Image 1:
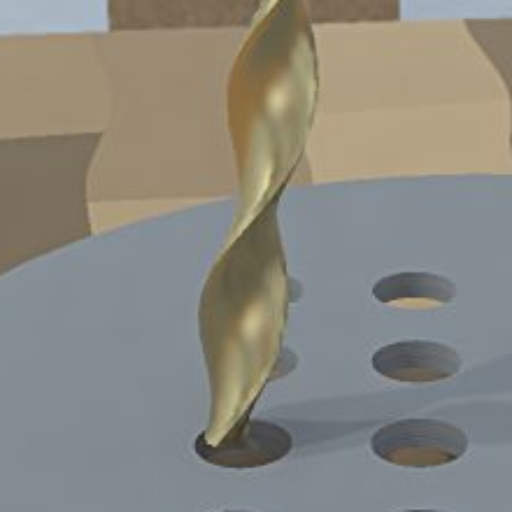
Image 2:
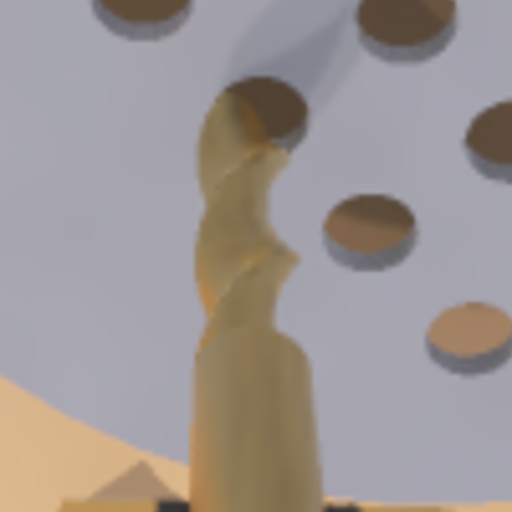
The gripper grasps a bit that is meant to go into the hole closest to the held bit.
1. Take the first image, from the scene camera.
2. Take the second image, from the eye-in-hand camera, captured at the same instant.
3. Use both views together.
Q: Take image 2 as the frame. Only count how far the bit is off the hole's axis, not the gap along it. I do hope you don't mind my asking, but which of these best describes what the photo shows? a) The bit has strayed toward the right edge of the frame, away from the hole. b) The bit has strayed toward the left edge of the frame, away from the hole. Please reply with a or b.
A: b

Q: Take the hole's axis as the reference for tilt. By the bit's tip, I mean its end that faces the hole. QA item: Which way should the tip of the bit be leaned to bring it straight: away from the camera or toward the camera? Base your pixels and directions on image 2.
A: The tip should be leaned 12° toward the camera.

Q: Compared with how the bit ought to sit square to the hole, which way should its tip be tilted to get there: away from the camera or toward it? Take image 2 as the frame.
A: Toward it
